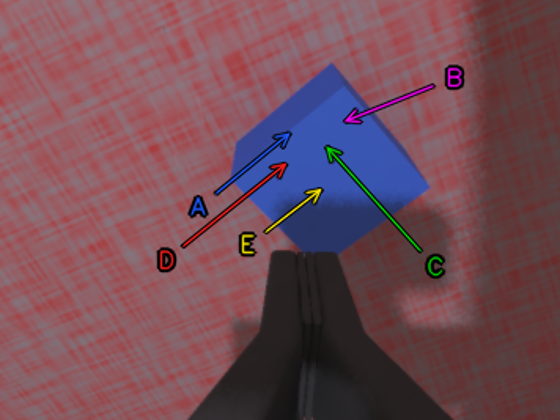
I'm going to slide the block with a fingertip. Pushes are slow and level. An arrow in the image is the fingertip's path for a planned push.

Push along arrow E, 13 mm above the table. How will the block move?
It slides, and turns counterclockwise by about 25° (seen from above).

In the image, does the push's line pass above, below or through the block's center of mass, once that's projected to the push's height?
Below it

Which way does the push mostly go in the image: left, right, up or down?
right
